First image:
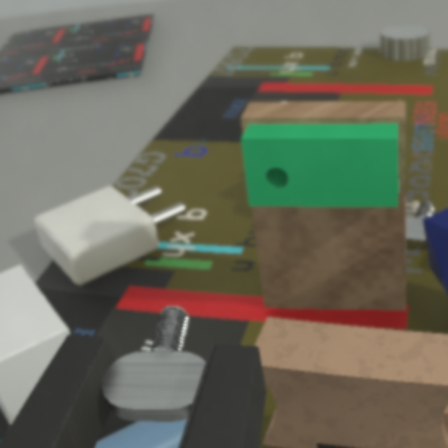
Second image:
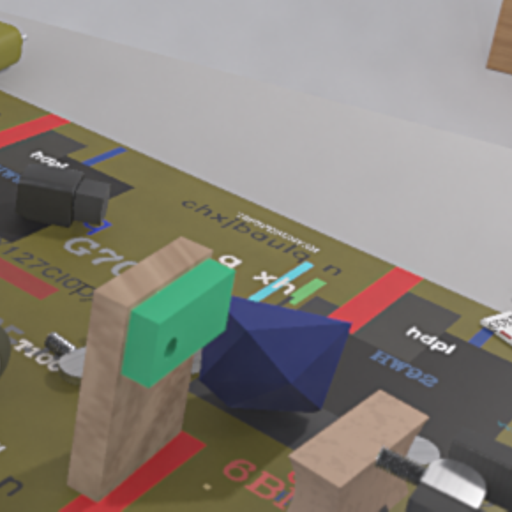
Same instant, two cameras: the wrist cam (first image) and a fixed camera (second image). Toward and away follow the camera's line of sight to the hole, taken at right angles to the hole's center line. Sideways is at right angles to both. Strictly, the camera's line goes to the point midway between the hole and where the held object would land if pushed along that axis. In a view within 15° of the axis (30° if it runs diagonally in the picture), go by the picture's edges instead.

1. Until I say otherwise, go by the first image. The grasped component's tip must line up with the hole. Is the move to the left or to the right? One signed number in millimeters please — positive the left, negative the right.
-10.7
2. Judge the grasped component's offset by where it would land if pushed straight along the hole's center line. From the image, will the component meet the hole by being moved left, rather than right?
No
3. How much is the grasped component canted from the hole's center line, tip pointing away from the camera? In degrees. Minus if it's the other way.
-1
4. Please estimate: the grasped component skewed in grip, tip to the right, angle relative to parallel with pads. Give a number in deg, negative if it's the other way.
-5
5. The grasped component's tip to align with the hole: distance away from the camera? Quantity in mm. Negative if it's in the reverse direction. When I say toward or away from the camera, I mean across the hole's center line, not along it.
+0.7
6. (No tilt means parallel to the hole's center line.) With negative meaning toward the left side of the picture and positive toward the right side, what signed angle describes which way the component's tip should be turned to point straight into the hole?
+6°
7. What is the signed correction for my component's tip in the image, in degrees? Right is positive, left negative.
6°
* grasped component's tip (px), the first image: (175, 316)
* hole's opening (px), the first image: (276, 178)
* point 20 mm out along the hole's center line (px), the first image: (264, 215)
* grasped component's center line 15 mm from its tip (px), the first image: (161, 370)
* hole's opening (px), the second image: (170, 348)
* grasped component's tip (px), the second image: (378, 456)
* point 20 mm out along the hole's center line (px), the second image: (231, 378)
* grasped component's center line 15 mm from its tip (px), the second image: (436, 484)
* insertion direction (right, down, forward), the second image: [-0.82, -0.31, 0.48]
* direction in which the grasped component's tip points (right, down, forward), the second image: [-0.86, -0.34, 0.39]
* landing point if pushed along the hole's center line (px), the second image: (155, 346)
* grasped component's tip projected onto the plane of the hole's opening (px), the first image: (242, 161)
